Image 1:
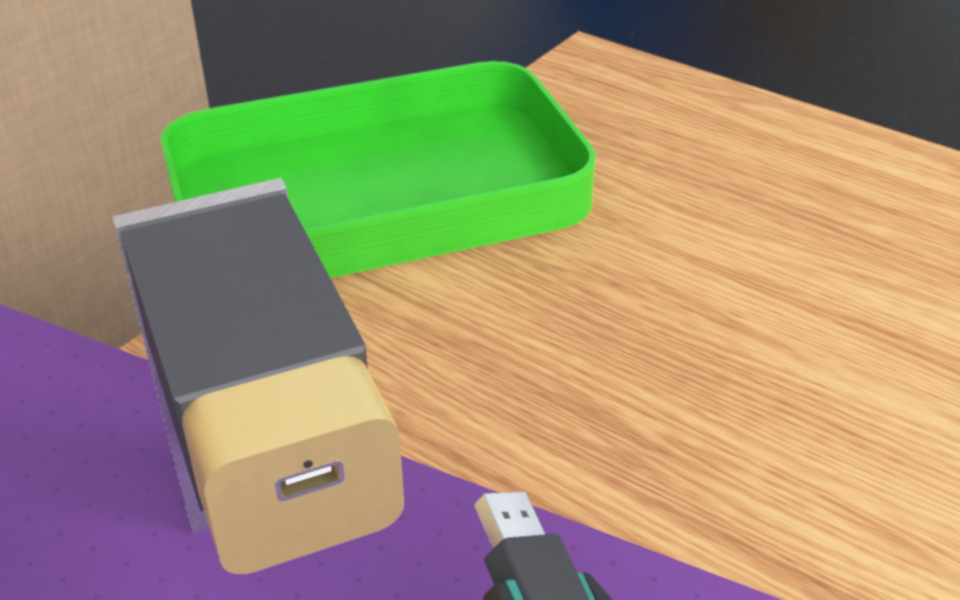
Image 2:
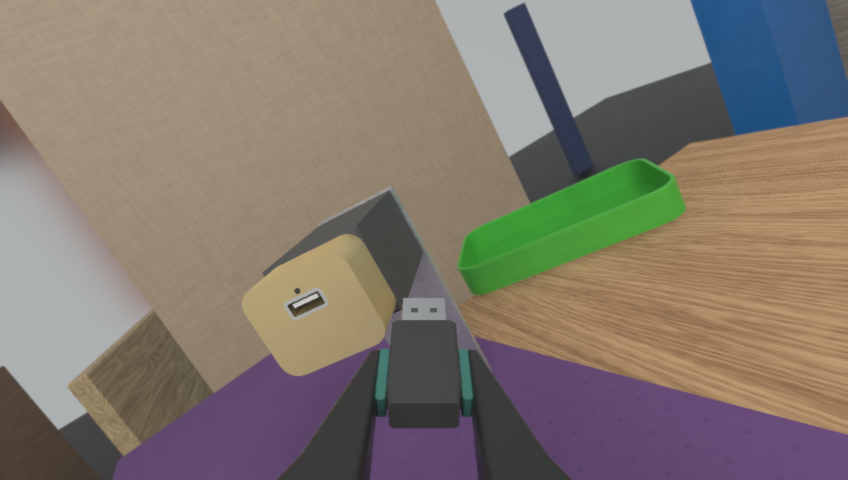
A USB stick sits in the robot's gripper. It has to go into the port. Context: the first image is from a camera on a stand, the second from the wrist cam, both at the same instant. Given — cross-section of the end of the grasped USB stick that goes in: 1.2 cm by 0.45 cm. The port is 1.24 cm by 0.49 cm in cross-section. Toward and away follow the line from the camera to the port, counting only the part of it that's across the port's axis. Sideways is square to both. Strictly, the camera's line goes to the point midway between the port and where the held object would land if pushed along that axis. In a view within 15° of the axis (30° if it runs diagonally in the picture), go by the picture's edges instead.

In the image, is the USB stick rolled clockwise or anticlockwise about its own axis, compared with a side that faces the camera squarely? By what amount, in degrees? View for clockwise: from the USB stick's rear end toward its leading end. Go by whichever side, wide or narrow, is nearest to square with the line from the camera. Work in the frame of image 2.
0 degrees
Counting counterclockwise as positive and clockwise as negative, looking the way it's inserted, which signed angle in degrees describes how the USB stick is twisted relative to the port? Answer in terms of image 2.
-29°
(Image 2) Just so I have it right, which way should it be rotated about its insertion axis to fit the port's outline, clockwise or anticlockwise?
Anticlockwise
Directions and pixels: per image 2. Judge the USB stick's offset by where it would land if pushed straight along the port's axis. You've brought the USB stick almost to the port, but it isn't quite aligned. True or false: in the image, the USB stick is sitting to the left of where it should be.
False
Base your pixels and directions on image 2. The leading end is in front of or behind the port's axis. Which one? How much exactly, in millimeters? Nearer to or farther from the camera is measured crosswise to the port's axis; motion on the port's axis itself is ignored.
in front, 25.2 mm
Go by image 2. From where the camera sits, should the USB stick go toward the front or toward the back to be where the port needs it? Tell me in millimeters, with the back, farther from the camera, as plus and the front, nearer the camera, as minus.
+25.2 mm
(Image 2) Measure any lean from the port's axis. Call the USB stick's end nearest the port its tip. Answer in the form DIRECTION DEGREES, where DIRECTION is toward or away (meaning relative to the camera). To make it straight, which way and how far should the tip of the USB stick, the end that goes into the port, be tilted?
away 9
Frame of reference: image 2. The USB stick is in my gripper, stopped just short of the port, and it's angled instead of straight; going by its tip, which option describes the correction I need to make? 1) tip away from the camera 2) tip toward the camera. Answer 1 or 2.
1
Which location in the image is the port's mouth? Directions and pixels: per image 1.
(310, 480)
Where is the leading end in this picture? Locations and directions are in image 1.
(499, 497)
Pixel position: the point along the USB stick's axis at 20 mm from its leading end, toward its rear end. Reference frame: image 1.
(536, 579)
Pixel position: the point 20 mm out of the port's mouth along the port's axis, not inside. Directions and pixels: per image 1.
(339, 552)
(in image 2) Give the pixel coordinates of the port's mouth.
(306, 304)
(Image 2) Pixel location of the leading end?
(423, 303)
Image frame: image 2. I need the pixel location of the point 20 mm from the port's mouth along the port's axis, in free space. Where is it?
(280, 335)
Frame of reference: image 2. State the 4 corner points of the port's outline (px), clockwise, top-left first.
(286, 305), (317, 290), (325, 303), (294, 317)
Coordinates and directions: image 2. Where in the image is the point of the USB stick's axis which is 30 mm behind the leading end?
(423, 385)
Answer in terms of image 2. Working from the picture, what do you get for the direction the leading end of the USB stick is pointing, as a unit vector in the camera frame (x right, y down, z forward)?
[0.00, -0.51, 0.86]
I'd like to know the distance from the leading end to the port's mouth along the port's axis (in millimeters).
10.3 mm
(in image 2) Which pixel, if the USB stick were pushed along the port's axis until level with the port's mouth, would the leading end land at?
(427, 289)
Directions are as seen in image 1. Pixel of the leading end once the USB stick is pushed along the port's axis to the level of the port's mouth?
(481, 465)
